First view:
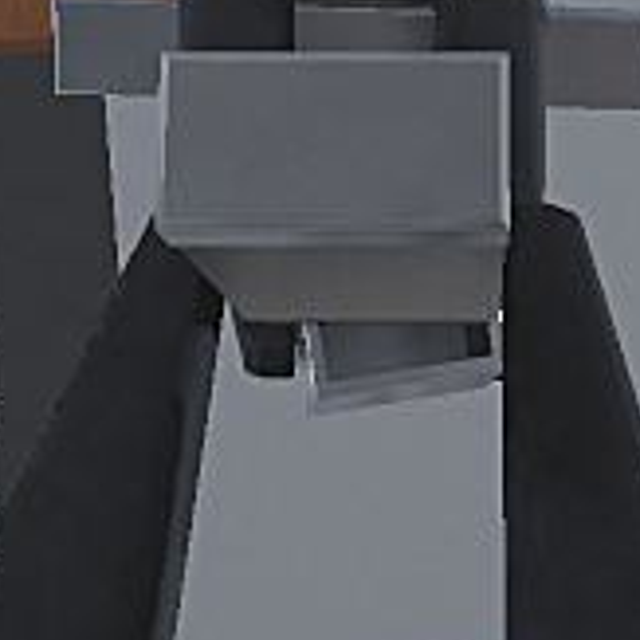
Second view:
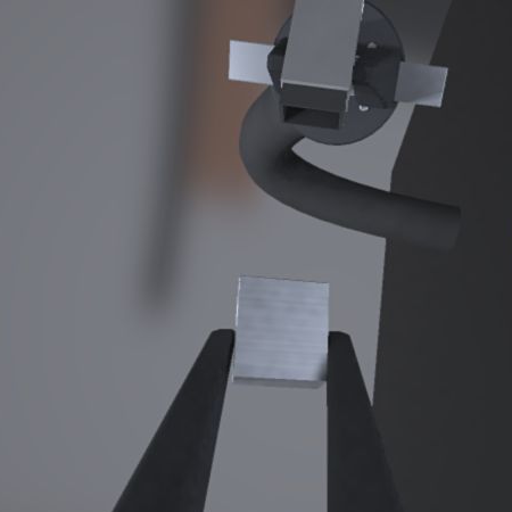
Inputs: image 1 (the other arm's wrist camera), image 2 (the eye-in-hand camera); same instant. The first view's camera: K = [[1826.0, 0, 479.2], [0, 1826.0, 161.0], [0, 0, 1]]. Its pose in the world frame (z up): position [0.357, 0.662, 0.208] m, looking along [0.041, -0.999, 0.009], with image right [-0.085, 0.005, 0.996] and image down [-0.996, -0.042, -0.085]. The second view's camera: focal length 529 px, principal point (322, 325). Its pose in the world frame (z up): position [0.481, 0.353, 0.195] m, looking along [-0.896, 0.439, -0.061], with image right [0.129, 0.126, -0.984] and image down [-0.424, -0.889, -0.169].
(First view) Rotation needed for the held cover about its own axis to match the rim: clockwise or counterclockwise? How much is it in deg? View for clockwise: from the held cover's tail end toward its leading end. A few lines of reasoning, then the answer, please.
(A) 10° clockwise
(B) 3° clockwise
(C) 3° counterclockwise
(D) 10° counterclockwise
Across its leading end, its midline runs from (306, 345) to (500, 314)
Matched to the rim, that would run from (305, 328) to (501, 331)
So it's rolled about 10° clockwise
=> D
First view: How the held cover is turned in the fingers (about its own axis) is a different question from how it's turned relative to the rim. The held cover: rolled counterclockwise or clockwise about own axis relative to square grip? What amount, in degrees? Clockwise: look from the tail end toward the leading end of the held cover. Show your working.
Across its leading end, its midline runs from (306, 345) to (500, 314)
Square in the fingers, that would run from (305, 328) to (501, 331)
So it's rolled about 10° clockwise
=> Clockwise, 10°
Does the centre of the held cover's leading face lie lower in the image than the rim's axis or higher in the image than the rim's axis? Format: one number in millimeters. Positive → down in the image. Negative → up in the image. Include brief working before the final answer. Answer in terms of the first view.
Leading end at (404, 329), rim at (378, 271)
Gap along the axis ≈ 60.4 mm
Pushed straight on, it lands at (378, 249)
Its miss has a component of 22.6 px up in the image
Scale that way ≈ 10.48 px/mm
Offset = 22.6 / 10.48 = 2.2 mm
=> -2.2
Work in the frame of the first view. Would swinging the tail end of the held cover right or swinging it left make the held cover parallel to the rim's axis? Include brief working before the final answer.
Leading end at (404, 329)
20 mm back along its center line: (392, 347)
If it were straight, that would be at (410, 348)
The difference has a component of 17.4 px left
At about 7.28 px/mm, that's 17.4 / 7.28 = 2.4 mm
Its tail end leans asin(2.4 / 20) = 7° that way, so its leading end points right
=> Right
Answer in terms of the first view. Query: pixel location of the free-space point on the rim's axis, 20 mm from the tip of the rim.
(389, 301)
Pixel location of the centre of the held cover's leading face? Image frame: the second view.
(282, 287)
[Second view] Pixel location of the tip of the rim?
(311, 117)
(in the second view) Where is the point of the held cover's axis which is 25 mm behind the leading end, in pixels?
(278, 371)
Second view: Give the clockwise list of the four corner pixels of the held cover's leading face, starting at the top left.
(240, 274), (328, 282), (319, 297), (237, 291)
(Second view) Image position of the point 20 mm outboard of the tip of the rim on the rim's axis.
(302, 170)
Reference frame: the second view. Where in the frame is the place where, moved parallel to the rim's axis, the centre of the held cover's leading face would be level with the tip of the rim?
(311, 113)
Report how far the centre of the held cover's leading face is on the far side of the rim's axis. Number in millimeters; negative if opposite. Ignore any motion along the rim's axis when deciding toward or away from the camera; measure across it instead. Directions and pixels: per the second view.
-2.1
